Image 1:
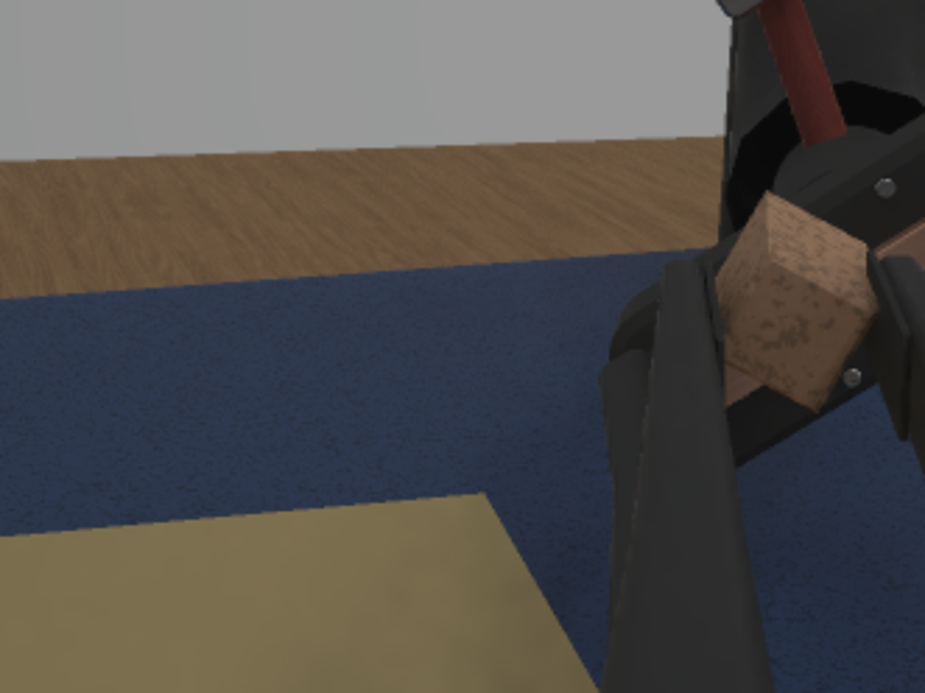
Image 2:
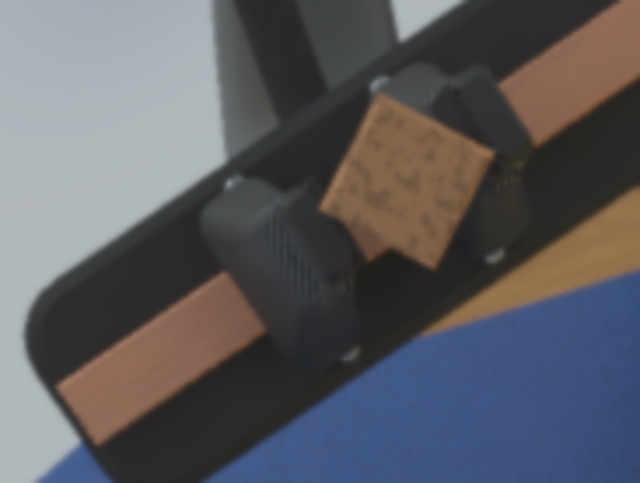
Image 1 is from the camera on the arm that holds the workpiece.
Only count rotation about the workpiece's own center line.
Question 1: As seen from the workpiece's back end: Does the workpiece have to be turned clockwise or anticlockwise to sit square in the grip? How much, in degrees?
Anticlockwise, 29 deg
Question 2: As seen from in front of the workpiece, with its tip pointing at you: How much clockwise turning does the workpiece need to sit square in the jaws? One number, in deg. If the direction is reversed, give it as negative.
29
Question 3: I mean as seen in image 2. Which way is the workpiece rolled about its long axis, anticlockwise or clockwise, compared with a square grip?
Anticlockwise
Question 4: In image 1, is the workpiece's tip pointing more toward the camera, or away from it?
Away
